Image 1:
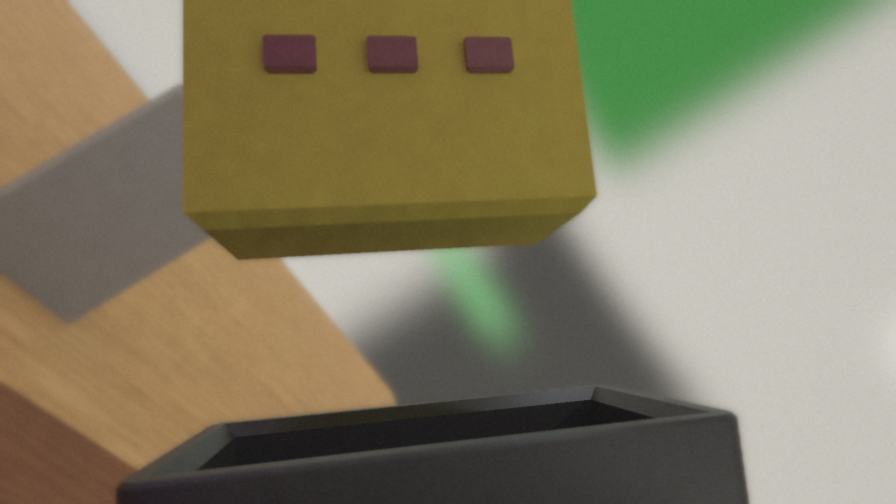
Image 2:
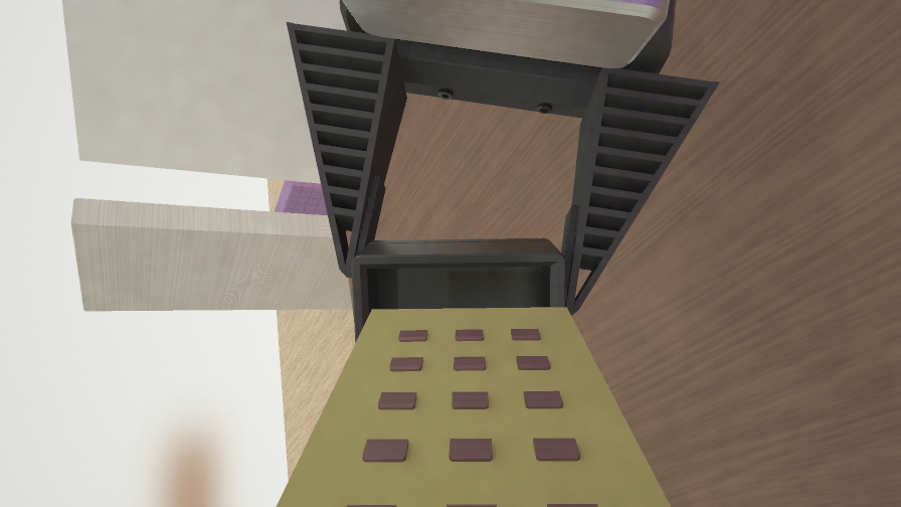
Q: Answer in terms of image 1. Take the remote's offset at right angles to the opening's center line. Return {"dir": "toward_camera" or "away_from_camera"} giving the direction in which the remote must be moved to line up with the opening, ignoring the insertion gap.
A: {"dir": "toward_camera"}

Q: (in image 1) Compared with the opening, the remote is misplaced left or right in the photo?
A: Left

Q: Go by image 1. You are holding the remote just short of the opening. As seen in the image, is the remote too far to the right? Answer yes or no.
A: No

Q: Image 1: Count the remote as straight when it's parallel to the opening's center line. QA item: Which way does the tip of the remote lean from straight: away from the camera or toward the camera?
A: The tip leans 3° toward the camera.

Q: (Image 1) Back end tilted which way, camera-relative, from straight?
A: Away from the camera.
